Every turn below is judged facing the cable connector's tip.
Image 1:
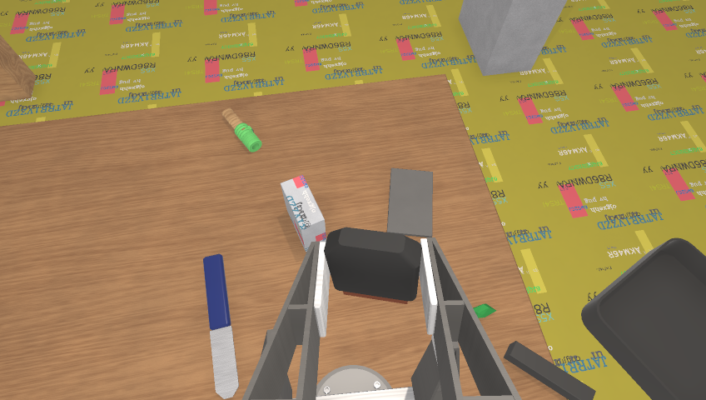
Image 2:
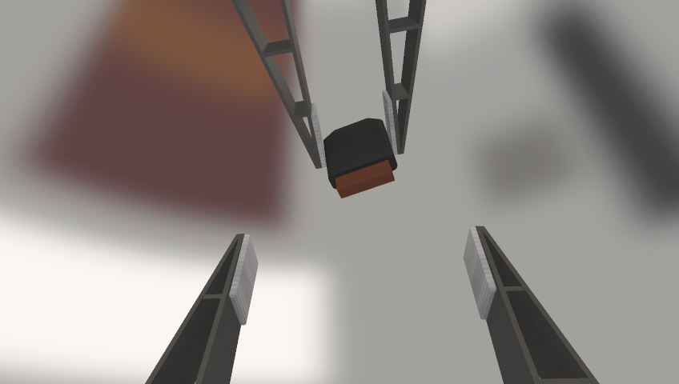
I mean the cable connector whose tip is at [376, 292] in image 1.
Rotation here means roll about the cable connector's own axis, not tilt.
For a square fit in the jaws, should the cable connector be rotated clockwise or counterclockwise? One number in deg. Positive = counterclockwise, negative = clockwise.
-11.4
